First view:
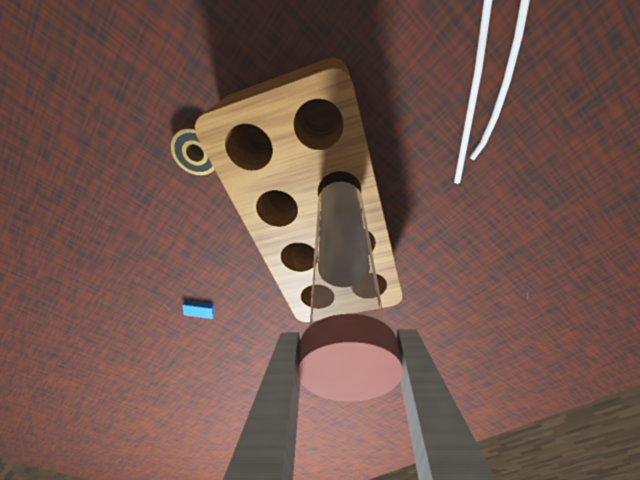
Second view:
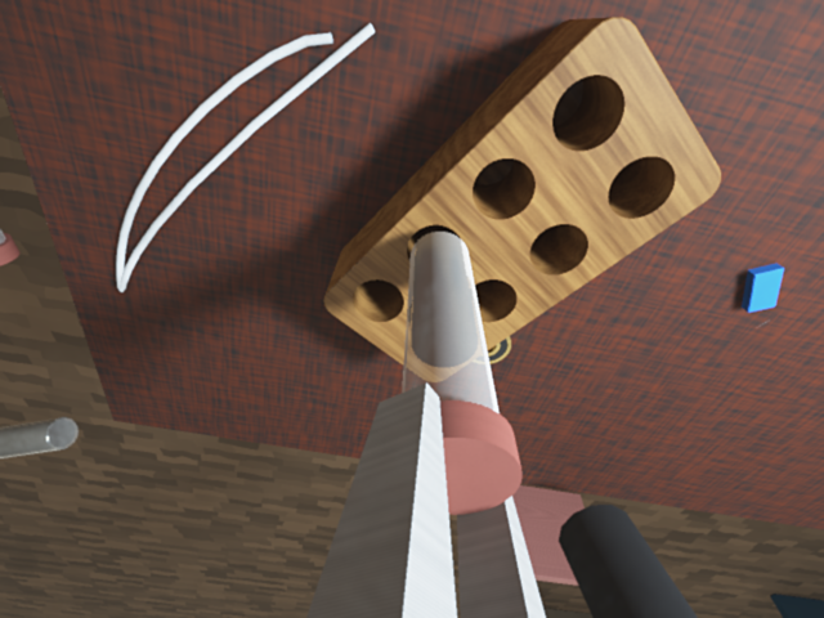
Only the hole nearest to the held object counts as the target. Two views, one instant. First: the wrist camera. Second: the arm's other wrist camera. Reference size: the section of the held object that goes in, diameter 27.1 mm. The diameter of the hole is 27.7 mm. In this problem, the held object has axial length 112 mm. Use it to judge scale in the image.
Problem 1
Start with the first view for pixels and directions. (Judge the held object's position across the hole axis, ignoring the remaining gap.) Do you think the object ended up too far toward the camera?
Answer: No
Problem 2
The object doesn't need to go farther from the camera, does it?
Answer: No, it doesn't.
